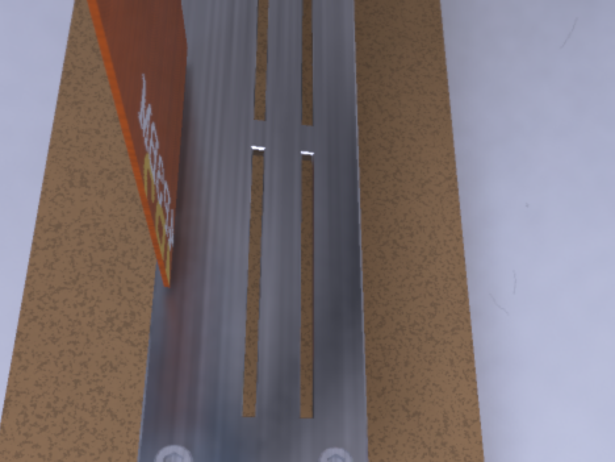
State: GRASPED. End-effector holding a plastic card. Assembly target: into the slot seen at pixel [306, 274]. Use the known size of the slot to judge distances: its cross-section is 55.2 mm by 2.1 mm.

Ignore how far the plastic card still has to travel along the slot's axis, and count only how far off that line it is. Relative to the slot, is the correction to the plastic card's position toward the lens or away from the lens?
Toward the lens
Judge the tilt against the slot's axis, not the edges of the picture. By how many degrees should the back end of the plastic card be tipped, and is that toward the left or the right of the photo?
2°, toward the right.
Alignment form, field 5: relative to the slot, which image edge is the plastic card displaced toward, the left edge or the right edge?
Left edge
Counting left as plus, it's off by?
22 mm
